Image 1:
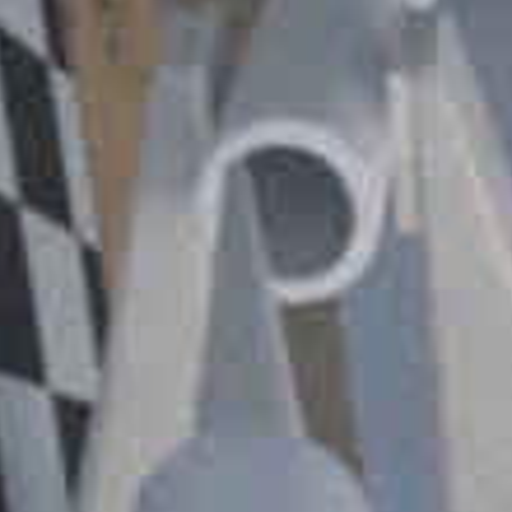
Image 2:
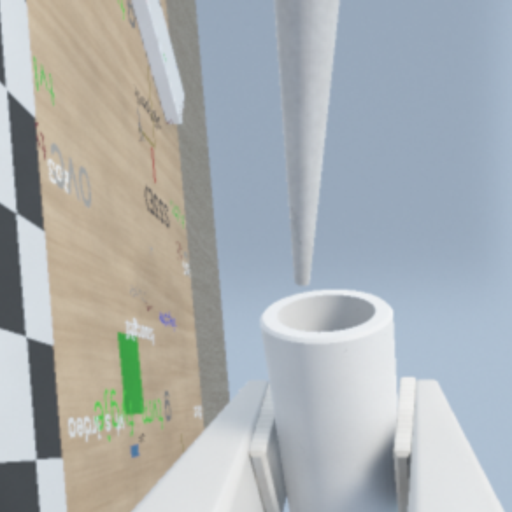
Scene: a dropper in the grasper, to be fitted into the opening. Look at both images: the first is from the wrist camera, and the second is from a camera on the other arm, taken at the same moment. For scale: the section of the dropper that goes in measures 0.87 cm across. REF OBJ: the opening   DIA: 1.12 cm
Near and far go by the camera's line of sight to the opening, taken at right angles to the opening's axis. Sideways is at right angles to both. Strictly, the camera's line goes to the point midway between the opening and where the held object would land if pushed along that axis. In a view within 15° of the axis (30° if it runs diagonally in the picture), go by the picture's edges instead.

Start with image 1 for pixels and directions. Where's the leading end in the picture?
(235, 169)
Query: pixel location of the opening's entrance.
(286, 214)
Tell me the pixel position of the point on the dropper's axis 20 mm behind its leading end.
(241, 299)
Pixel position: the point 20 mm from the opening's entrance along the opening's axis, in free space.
(255, 321)
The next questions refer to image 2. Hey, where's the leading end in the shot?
(301, 282)
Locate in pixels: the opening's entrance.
(326, 312)
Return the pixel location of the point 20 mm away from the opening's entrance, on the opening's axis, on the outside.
(307, 122)
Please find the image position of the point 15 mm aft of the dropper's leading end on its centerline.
(304, 151)
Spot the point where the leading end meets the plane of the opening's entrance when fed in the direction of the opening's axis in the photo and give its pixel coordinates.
(303, 298)
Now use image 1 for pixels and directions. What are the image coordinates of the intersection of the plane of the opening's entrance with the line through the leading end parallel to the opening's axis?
(238, 160)
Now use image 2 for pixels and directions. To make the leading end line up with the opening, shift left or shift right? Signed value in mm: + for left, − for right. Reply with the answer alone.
-2.4
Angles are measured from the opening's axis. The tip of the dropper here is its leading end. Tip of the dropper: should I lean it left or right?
Right.
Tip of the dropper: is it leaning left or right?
Left.
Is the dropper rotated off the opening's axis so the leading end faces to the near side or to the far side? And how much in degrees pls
7° to the far side
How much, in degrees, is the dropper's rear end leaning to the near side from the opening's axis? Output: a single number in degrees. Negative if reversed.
7
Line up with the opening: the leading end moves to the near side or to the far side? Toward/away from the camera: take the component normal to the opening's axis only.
Near side
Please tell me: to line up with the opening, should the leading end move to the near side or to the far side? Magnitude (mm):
4.9 mm to the near side
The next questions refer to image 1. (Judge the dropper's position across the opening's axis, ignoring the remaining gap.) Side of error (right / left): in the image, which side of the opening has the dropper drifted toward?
Left
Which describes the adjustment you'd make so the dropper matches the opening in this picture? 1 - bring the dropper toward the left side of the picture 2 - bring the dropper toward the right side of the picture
2
